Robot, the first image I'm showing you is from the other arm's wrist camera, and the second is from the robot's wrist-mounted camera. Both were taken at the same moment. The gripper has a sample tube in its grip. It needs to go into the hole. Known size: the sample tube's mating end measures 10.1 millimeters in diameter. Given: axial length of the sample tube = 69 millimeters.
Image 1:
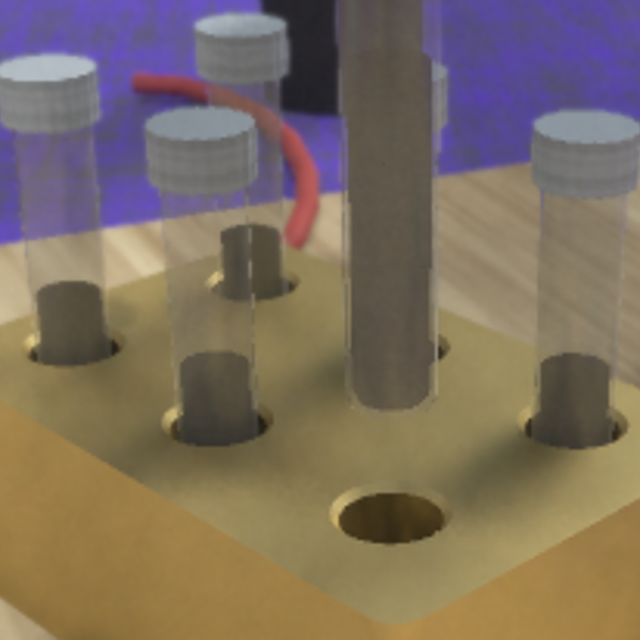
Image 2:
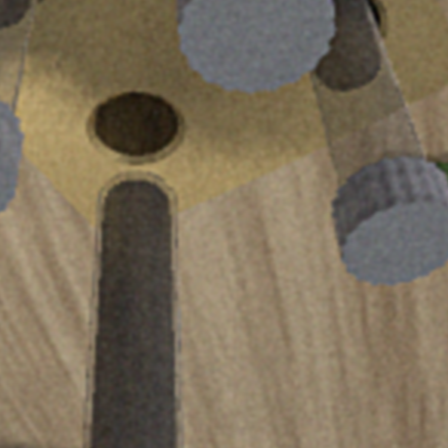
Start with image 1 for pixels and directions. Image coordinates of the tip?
[391, 401]
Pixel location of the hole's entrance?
[391, 511]
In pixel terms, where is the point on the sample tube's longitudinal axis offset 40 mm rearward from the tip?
[388, 38]
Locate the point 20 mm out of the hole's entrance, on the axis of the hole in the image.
[390, 351]
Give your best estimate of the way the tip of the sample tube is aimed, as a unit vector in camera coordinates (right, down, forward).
[-0.01, 0.89, 0.46]
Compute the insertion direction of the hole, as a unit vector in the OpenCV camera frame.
[-0.01, 0.89, 0.46]
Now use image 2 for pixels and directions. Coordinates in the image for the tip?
[136, 195]
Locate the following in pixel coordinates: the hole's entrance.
[136, 129]
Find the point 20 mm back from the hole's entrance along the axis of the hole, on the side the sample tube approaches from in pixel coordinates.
[134, 233]
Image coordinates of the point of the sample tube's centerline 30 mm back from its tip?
[134, 391]
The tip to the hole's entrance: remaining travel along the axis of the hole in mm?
14 mm
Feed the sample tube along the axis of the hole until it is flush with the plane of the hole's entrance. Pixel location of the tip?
[137, 127]
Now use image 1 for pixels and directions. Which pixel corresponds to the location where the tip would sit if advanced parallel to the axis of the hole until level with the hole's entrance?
[392, 509]
